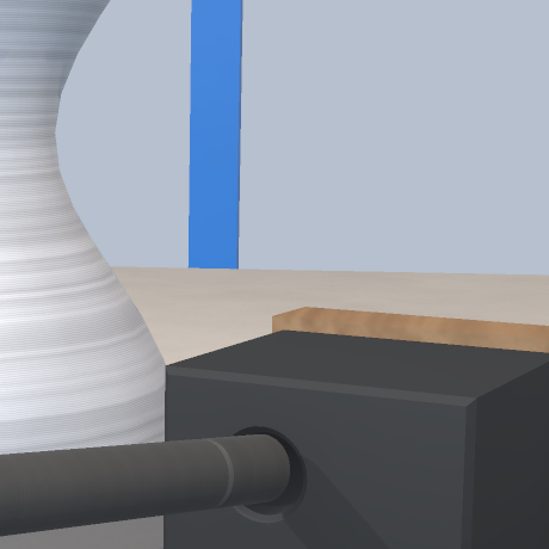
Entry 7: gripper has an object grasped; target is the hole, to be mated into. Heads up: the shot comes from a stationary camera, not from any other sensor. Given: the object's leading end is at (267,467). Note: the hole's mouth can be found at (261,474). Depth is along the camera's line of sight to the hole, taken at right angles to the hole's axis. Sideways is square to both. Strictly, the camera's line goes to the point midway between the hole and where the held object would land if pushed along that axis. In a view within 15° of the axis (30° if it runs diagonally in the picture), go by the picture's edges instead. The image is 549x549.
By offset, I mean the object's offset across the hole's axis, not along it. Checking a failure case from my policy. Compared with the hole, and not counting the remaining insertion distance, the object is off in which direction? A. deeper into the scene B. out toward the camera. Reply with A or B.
B

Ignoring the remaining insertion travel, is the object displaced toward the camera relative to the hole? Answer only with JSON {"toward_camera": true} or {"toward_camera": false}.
{"toward_camera": true}

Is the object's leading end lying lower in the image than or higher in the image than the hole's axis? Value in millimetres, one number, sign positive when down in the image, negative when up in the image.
-1

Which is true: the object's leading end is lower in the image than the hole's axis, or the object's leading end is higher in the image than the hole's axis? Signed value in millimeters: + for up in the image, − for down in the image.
1

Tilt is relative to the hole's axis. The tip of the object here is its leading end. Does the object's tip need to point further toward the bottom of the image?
No

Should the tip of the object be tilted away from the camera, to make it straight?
Yes

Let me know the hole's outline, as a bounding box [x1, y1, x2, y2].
[223, 433, 300, 516]

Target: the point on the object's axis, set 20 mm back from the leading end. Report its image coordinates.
(166,478)

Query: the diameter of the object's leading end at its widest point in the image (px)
52

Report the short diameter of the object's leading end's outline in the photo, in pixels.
41

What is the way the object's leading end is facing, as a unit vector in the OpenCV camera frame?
[0.68, 0.00, 0.73]

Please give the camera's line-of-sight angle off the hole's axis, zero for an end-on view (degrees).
28

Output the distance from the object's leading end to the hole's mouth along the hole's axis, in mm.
2

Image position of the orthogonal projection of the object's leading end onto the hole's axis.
(254,478)

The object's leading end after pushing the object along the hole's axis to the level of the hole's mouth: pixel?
(274,464)
